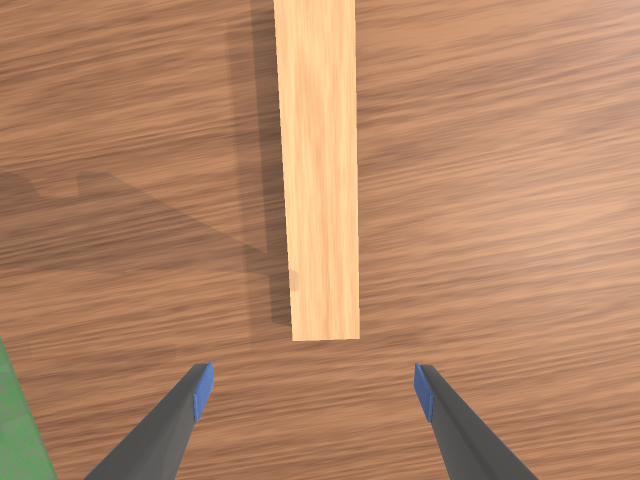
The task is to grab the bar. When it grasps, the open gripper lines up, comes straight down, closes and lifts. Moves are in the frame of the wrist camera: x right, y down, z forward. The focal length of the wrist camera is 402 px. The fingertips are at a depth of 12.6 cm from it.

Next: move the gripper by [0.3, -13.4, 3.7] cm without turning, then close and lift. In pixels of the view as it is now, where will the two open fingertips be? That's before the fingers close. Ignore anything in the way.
[243, 12] and [399, 14]

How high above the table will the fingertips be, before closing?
0.5 cm

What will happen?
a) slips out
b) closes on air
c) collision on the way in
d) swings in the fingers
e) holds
e
